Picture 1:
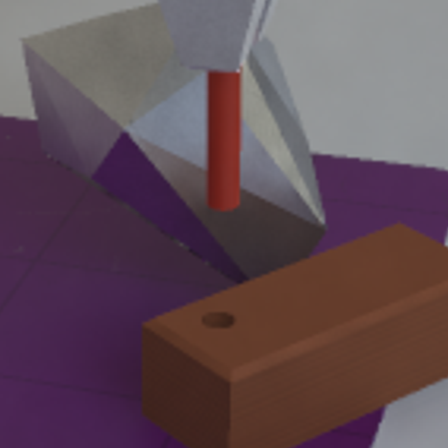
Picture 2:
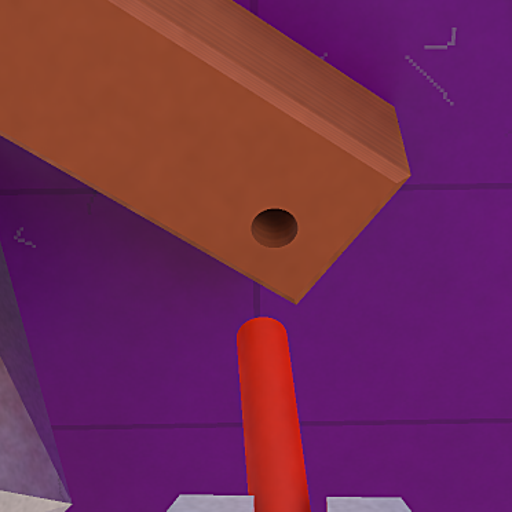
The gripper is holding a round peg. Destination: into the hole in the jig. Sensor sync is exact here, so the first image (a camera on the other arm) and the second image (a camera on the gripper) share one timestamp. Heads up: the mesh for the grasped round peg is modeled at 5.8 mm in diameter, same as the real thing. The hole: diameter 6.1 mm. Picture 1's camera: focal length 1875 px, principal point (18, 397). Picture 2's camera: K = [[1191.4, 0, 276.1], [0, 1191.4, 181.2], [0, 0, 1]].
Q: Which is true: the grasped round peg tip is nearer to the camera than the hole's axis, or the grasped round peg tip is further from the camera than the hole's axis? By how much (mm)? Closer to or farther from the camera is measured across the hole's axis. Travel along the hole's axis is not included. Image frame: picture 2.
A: 0.3 mm further
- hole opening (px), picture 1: (218, 320)
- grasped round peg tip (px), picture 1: (222, 202)
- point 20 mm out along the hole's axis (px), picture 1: (221, 220)
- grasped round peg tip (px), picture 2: (261, 337)
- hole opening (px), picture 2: (274, 228)
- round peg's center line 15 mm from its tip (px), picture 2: (271, 427)
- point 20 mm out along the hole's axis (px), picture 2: (278, 321)
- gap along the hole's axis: 22.5 mm
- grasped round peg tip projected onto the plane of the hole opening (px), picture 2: (259, 230)
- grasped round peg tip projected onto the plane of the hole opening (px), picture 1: (219, 314)
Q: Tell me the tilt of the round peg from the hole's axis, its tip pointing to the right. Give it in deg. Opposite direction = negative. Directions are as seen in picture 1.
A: 0.9
